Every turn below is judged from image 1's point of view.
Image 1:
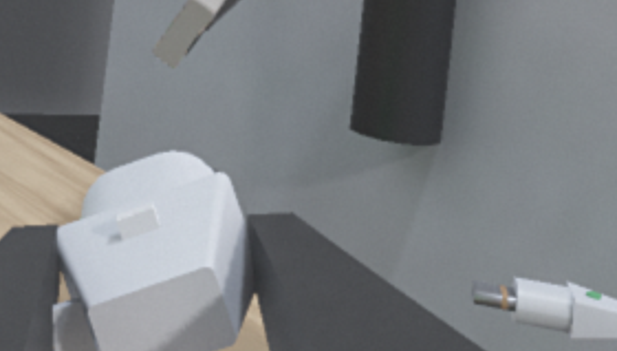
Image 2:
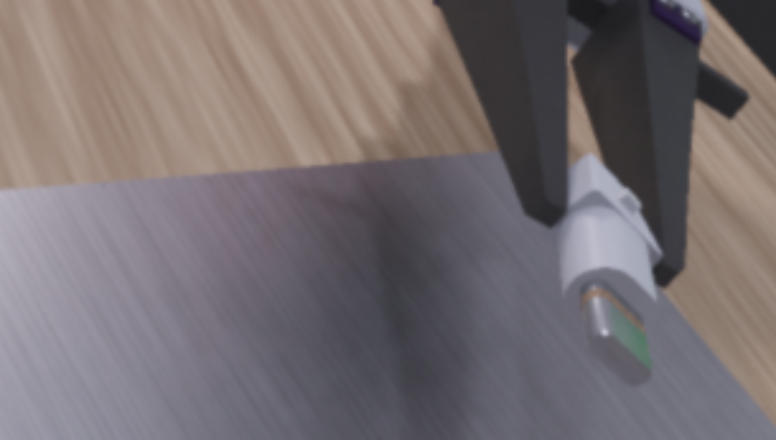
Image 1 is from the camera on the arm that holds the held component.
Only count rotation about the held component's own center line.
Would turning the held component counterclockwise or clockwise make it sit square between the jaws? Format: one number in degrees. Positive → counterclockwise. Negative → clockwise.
-16
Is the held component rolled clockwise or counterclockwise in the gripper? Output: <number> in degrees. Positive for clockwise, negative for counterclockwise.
-16
